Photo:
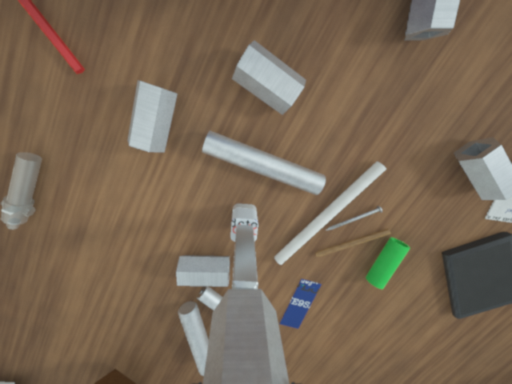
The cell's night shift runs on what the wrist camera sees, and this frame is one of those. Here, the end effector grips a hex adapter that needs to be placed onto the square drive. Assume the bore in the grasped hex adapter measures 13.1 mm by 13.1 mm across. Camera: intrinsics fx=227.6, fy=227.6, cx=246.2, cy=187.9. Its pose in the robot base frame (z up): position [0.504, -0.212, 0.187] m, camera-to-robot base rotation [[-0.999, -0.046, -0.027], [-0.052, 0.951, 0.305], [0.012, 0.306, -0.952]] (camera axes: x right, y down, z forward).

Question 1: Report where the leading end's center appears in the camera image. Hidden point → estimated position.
[244, 311]
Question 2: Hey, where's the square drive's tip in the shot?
[244, 294]
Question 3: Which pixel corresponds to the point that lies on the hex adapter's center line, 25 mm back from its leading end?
[245, 371]
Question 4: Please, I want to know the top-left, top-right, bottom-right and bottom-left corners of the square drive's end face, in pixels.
[234, 285], [256, 286], [254, 303], [233, 302]
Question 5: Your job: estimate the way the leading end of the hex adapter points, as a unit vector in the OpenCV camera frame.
[-0.03, -0.30, 0.95]
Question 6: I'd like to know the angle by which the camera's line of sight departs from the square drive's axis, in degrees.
43 degrees
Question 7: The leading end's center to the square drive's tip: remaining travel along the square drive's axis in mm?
11.3 mm
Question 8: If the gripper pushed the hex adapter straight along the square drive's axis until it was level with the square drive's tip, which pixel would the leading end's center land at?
[244, 292]
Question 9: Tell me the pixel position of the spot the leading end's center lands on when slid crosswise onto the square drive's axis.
[244, 313]
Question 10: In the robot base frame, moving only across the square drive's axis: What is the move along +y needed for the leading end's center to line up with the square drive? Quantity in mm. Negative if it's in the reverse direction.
1.6
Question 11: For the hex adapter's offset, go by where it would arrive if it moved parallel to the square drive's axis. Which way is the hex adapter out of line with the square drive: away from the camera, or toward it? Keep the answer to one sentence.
It is out of line toward the camera.
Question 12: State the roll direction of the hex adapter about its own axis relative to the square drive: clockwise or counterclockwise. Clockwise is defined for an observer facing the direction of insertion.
counterclockwise
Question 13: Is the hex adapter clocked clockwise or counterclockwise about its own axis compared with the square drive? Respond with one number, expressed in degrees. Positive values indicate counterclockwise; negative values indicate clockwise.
4
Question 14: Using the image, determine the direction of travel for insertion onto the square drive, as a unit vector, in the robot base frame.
[0.00, 0.00, -1.00]
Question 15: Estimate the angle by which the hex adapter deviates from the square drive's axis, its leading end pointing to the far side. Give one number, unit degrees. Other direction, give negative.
0
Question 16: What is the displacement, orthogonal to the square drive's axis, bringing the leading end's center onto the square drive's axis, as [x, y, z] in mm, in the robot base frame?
[-0.1, 1.6, 0.0]
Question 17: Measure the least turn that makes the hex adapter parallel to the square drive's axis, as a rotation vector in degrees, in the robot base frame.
[0, 1, 0]
